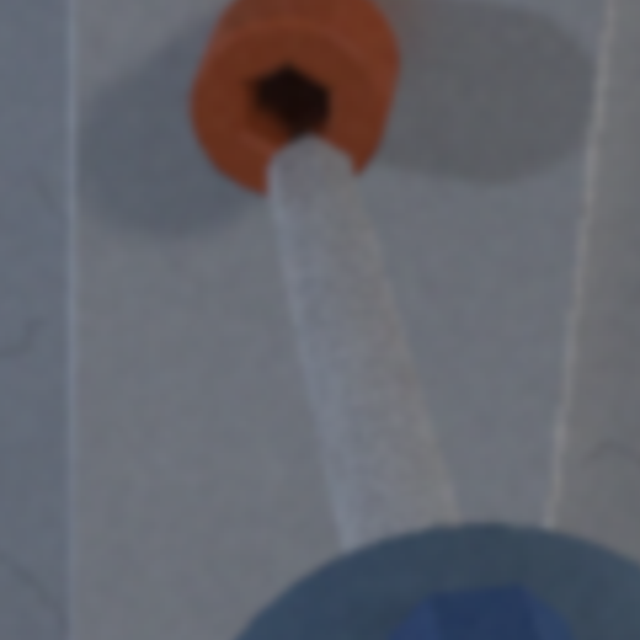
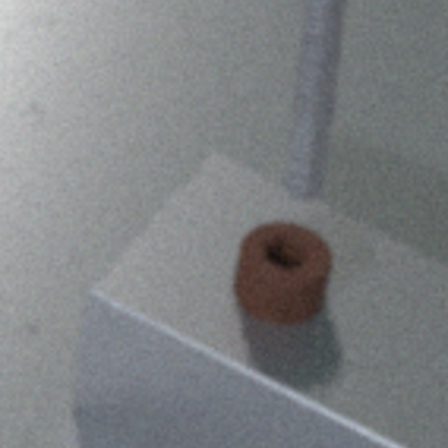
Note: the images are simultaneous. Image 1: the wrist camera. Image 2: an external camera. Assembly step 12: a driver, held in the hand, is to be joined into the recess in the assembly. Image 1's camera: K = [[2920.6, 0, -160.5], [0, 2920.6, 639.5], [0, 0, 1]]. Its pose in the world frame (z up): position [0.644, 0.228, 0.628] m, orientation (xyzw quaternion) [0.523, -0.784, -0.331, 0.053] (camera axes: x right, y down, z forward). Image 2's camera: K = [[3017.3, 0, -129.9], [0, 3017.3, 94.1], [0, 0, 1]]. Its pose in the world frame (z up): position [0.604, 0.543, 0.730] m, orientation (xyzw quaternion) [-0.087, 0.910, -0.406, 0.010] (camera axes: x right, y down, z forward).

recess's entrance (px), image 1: (286,113)
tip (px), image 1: (308,175)
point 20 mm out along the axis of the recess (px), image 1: (231,279)
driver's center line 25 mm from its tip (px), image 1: (349,335)
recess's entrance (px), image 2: (286,252)
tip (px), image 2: (303,193)
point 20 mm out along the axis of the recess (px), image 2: (311,131)
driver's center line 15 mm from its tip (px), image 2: (316,82)
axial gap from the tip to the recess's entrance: 8.0 mm
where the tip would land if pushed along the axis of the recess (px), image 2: (294,240)
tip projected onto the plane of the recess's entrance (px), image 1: (327,112)

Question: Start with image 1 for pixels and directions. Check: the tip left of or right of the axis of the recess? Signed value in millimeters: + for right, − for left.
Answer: 2.2

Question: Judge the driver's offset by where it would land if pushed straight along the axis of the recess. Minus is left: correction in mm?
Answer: -2.2 mm

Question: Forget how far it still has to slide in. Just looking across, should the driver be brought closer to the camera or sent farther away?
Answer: farther away

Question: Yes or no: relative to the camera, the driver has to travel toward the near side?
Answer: No

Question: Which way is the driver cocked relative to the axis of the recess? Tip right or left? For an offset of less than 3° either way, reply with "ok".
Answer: left

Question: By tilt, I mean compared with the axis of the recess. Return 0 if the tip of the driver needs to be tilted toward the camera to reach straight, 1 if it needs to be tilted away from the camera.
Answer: 0

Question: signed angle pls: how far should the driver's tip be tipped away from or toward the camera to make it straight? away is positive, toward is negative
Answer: -12°

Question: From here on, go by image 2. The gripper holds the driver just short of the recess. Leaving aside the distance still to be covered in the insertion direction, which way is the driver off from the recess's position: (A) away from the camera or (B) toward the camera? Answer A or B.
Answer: A

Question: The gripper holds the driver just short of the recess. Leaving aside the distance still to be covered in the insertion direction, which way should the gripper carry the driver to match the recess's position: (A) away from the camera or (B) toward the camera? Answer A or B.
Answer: B

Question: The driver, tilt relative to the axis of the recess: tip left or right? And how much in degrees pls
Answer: 5° right

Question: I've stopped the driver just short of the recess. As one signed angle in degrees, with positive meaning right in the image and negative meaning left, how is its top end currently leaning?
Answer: -5°
